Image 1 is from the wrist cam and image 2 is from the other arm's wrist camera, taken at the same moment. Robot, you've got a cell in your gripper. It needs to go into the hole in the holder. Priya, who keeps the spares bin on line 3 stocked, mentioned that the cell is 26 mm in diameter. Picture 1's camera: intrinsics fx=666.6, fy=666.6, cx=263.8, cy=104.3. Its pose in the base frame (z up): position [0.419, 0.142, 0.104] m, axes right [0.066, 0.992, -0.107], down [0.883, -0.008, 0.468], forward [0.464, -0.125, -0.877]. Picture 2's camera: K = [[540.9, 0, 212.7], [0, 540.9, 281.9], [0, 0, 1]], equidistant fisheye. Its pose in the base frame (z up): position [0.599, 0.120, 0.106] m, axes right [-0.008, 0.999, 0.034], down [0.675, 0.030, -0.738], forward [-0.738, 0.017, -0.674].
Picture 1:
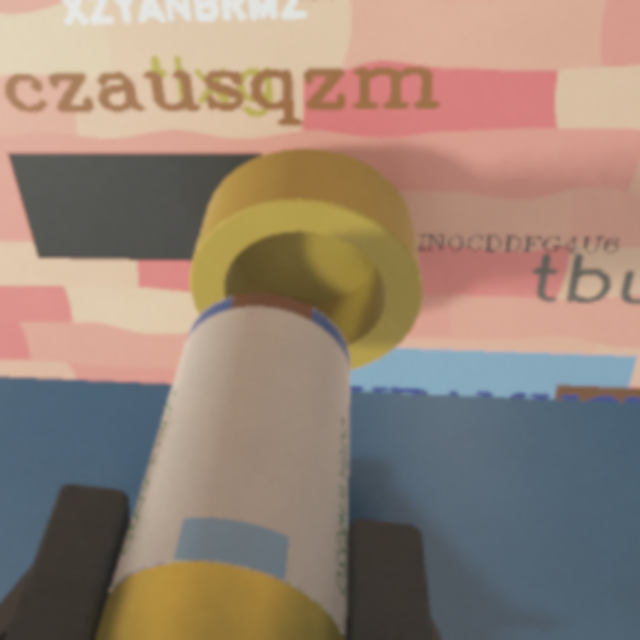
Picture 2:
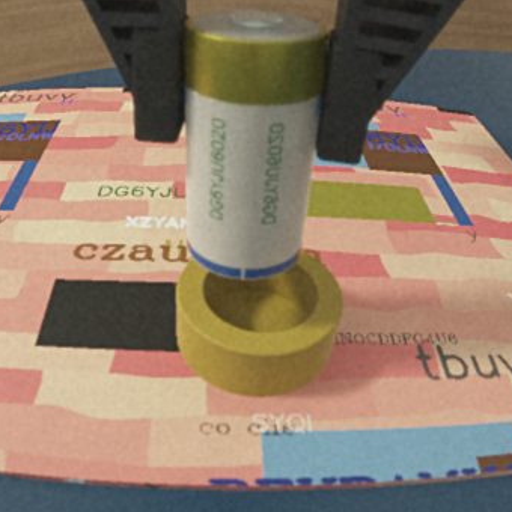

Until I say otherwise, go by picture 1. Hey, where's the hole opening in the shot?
(303, 295)
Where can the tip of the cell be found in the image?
(267, 354)
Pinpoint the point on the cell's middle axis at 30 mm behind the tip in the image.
(236, 551)
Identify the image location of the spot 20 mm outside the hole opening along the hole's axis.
(296, 391)
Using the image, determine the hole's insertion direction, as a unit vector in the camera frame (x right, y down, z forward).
[0.11, -0.47, 0.88]
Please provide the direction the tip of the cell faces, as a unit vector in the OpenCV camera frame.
[0.13, -0.44, 0.89]
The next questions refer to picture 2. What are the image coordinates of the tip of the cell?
(244, 243)
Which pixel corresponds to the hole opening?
(260, 289)
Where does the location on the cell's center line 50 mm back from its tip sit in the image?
(256, 22)
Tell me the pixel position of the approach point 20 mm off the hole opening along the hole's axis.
(269, 223)
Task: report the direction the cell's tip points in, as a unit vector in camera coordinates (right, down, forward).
[-0.02, 0.76, 0.65]
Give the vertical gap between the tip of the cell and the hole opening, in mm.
13.8 mm
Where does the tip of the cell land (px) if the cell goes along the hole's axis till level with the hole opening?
(240, 287)
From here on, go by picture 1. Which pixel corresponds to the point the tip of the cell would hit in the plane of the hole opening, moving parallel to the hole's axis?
(275, 292)
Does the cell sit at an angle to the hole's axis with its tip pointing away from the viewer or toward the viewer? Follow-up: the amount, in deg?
Away, 1°
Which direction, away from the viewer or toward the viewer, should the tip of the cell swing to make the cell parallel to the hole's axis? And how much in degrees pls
Toward, 1°
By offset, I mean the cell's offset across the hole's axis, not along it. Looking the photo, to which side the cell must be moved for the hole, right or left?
Right
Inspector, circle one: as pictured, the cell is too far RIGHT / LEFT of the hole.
Left
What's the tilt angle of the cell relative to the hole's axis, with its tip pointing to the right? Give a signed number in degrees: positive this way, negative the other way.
1
